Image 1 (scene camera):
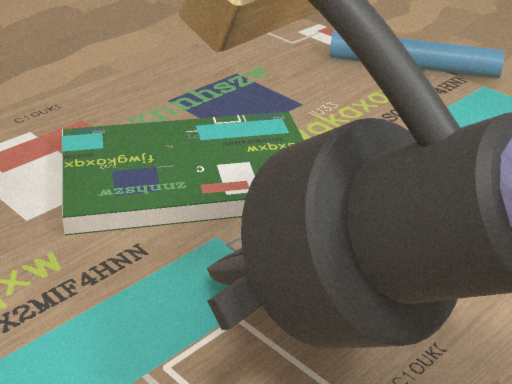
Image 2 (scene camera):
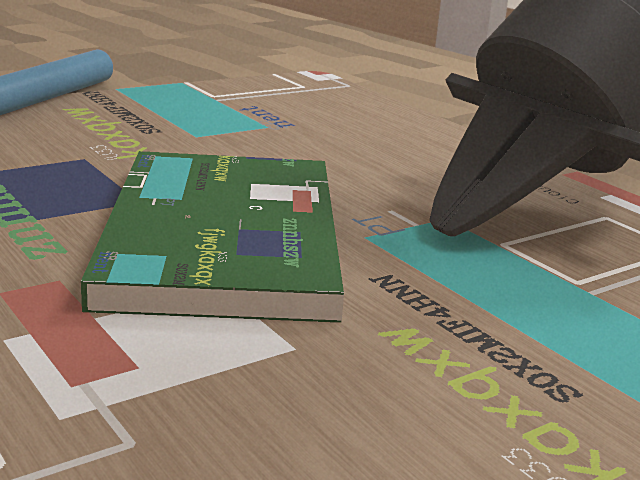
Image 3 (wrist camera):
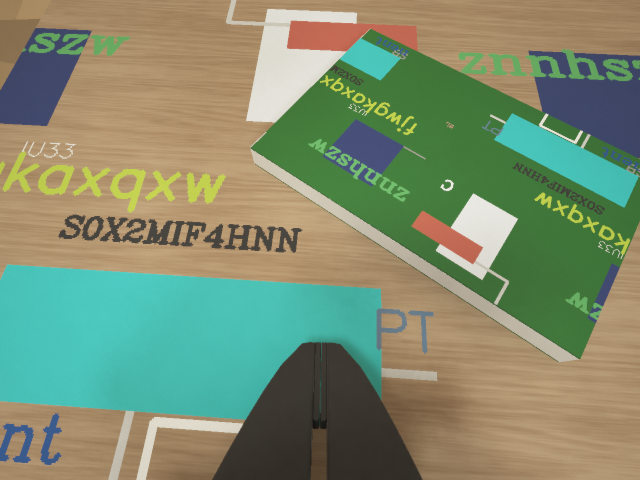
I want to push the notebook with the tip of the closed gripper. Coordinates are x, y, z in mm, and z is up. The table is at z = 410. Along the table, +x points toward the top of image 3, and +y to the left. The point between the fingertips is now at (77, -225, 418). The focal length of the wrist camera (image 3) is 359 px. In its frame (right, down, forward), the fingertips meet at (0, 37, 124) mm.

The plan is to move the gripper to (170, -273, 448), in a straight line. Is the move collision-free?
Yes
